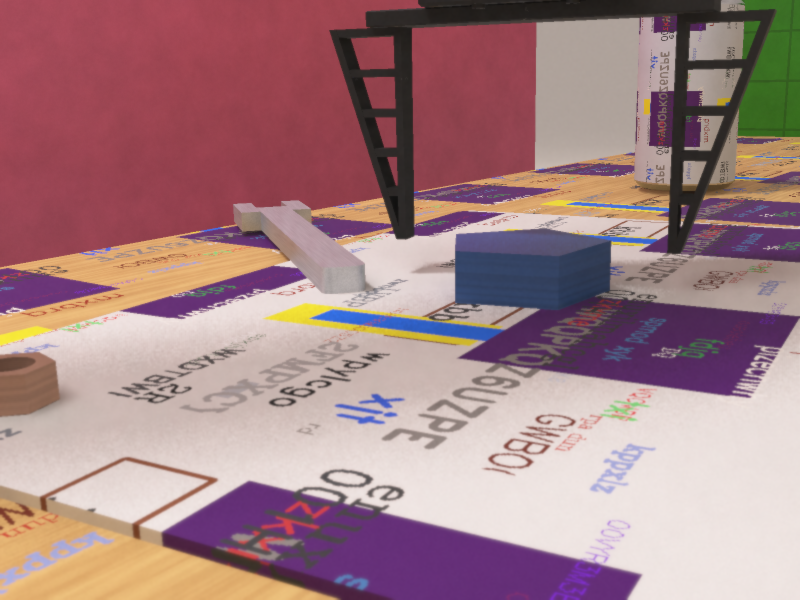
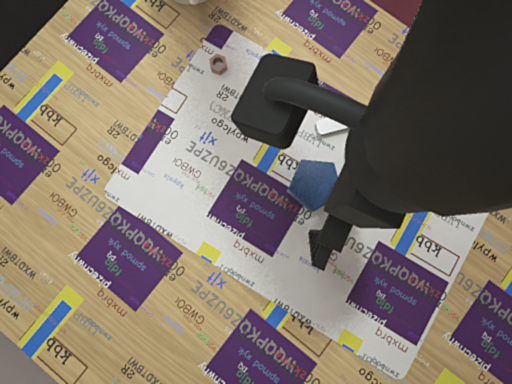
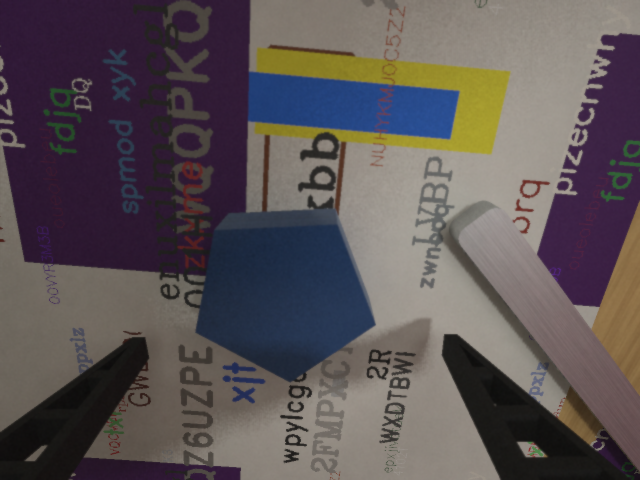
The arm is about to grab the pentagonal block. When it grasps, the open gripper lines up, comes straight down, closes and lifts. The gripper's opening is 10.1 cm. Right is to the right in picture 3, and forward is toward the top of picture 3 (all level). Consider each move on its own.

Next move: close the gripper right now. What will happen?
A finger catches its edge, and pushes it aside.

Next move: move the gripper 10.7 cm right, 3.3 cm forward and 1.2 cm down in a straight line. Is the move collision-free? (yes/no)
no

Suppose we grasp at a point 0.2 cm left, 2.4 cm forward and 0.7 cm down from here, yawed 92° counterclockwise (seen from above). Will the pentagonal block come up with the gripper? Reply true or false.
true

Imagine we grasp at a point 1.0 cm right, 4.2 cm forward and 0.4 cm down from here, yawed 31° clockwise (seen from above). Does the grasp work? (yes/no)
no

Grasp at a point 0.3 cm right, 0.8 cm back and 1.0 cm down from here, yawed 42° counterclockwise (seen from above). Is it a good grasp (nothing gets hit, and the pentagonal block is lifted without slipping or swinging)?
No

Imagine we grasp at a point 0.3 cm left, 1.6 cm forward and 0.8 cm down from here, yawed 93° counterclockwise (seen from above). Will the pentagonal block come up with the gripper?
Yes

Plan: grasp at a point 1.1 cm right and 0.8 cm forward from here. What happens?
It's held firmly, and lifts cleanly.

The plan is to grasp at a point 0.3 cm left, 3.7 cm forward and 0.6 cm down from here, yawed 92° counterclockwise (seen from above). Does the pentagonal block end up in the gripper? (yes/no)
yes

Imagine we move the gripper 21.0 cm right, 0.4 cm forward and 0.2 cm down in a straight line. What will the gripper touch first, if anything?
The pentagonal block

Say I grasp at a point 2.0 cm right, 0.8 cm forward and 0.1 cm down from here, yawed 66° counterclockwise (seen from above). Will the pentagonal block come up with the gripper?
No.

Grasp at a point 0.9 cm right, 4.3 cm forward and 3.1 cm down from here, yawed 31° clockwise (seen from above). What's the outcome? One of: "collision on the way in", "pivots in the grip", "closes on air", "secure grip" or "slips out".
collision on the way in

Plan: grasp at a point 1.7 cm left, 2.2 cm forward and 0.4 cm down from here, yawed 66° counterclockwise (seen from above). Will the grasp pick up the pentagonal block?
Yes.

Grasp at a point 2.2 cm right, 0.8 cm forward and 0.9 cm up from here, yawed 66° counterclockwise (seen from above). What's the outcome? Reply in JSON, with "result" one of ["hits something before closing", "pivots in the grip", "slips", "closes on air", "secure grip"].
{"result": "closes on air"}

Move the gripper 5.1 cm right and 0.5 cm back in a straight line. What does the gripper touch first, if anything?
The pentagonal block

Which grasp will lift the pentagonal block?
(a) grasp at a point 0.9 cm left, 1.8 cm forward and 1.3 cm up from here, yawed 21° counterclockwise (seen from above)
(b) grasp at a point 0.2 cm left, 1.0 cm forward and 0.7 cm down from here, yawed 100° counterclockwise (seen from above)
(b)
